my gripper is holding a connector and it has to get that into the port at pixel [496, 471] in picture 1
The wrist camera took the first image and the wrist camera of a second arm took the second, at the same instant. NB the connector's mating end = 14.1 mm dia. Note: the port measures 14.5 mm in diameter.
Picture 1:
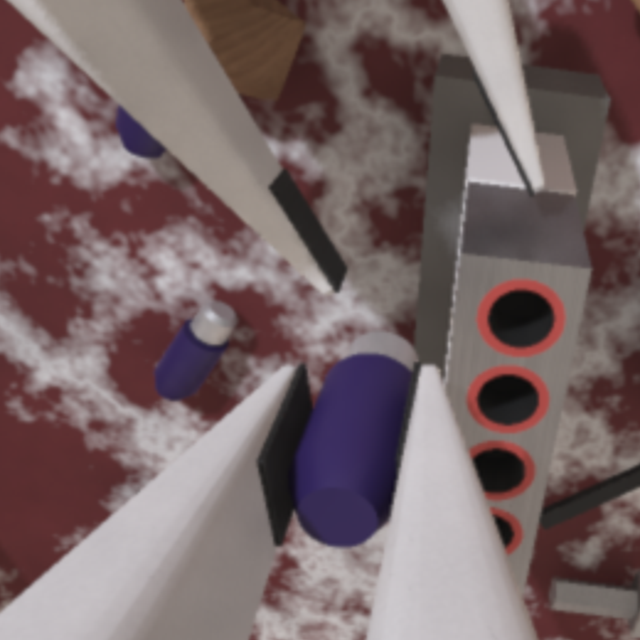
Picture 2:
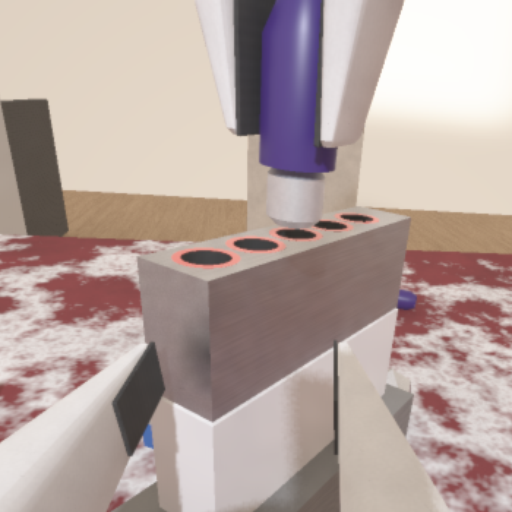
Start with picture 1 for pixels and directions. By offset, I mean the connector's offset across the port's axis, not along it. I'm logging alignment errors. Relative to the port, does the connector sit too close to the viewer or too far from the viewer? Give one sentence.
It sits too close to the viewer.
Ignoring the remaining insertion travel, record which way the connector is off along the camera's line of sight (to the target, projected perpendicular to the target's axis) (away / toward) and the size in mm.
Toward, 39.3 mm
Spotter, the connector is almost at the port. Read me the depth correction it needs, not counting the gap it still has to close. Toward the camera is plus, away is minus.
-39.3 mm
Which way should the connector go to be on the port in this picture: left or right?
right
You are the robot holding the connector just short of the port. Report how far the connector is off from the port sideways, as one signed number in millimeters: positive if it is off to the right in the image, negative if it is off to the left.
-26.9 mm
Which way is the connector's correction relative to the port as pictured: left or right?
Right
